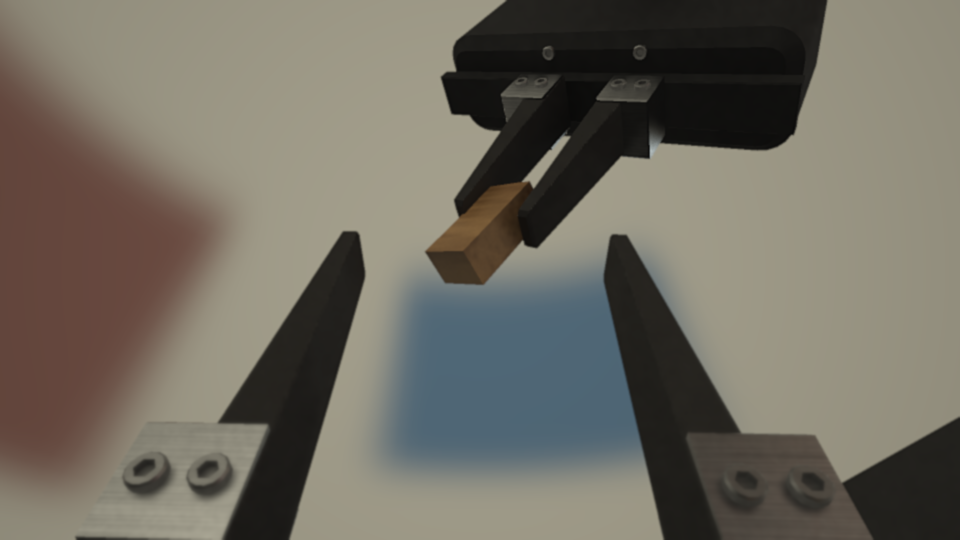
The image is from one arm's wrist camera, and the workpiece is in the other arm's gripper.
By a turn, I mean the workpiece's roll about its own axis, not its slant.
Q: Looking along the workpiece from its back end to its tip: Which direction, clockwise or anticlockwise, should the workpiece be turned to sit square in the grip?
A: anticlockwise
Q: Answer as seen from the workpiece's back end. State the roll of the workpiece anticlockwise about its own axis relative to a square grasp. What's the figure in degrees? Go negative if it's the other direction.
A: -18
